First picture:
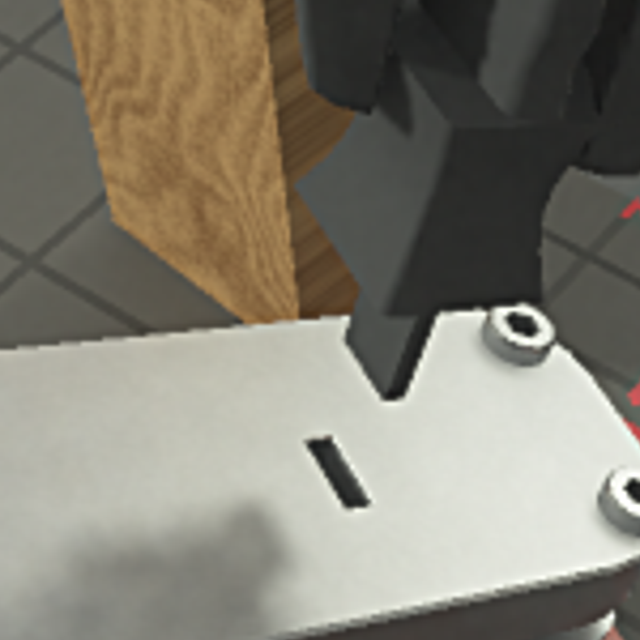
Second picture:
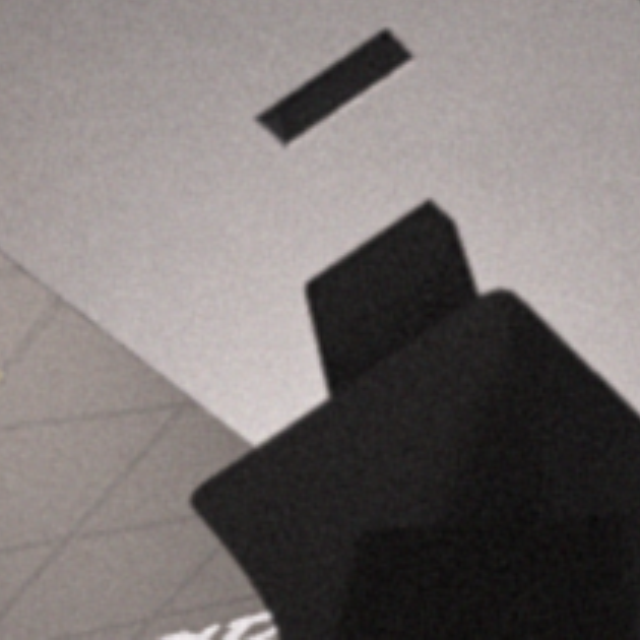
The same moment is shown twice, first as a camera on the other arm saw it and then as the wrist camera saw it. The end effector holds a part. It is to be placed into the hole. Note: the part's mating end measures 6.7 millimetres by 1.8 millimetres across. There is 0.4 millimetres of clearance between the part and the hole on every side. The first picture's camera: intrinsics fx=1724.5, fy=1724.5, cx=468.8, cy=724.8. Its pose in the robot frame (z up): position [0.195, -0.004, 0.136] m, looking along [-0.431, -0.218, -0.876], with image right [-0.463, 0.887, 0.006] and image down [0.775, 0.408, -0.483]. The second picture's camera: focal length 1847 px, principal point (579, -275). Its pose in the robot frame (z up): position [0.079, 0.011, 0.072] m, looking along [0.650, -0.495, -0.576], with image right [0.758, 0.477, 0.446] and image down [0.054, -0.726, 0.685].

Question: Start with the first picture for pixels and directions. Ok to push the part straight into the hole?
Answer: Yes. It's lined up and straight, so guide it straight in.
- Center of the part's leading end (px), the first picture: (373, 370)
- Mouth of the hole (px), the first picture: (339, 472)
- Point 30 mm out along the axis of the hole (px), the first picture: (461, 144)
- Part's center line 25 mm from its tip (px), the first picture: (484, 69)
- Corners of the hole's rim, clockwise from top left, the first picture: (304, 440), (332, 436), (374, 504), (346, 508)
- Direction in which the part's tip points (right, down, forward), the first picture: [-0.32, 0.60, 0.74]
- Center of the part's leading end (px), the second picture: (378, 250)
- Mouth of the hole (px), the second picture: (336, 88)
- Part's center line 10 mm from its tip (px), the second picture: (431, 438)
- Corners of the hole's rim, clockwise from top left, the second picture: (256, 118), (386, 29), (415, 59), (287, 147)
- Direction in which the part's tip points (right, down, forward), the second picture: [-0.29, -0.48, 0.83]
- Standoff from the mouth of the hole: 10 mm
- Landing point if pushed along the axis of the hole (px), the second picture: (334, 93)
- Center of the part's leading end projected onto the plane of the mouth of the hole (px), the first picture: (336, 470)
